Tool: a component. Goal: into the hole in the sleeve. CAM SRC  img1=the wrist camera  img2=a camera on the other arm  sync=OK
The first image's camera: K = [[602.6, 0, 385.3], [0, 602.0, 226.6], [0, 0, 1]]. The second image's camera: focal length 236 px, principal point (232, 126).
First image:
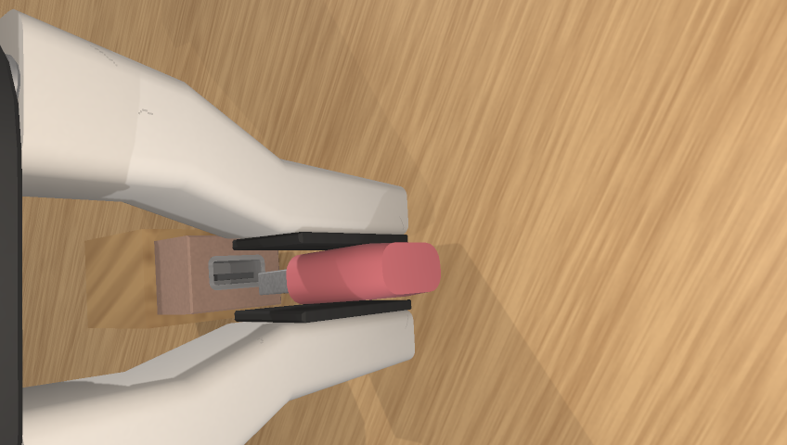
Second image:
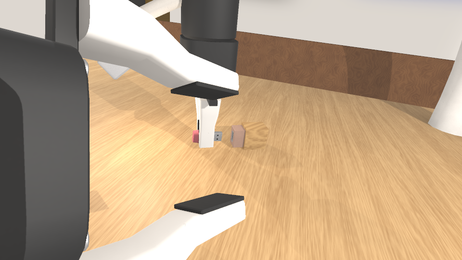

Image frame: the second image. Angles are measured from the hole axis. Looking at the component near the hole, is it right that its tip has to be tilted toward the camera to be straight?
Yes

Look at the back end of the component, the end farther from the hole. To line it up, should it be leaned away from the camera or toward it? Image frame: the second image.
Away

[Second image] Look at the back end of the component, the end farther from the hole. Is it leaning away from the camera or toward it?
Toward it

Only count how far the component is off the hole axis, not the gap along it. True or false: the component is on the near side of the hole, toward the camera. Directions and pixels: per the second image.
False

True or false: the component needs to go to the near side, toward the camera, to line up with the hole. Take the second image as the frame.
True
